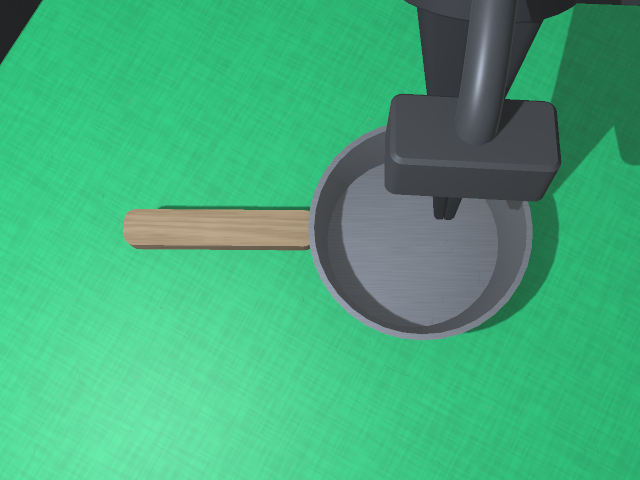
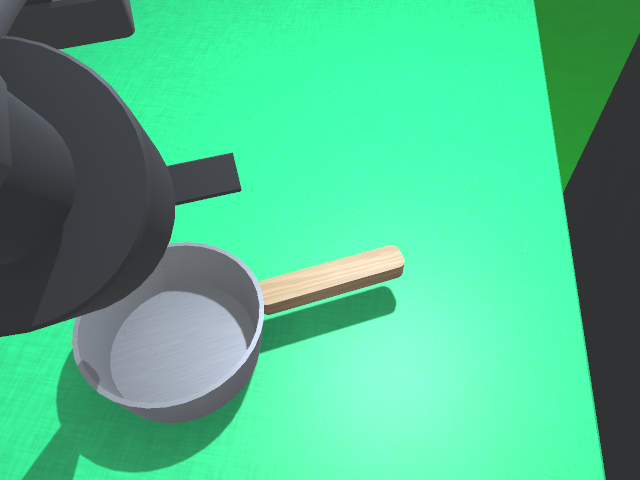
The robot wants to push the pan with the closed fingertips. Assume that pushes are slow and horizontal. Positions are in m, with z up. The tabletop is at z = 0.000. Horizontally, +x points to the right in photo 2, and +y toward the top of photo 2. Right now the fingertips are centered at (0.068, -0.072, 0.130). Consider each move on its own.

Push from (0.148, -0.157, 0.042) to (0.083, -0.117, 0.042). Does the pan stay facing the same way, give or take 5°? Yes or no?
No

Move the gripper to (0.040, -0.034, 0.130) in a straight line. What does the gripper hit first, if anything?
Nothing

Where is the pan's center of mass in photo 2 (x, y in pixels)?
(190, 333)

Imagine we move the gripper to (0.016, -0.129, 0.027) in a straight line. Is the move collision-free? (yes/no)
no

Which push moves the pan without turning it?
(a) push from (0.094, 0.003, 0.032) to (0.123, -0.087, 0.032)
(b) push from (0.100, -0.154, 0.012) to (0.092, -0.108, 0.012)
(b)

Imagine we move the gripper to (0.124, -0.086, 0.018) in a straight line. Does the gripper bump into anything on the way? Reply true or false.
true

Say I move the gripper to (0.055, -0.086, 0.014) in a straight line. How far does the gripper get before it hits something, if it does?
All the way
